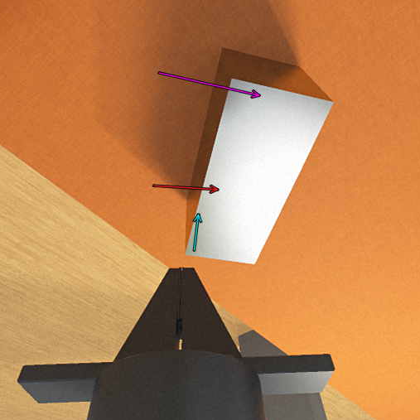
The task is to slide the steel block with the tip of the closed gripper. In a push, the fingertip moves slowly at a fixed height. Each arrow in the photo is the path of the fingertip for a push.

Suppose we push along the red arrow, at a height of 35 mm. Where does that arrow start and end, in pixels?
From (153, 185) to (217, 189)

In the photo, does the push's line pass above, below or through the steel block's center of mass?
Below it

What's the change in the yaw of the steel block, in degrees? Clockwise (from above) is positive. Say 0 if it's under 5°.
-26
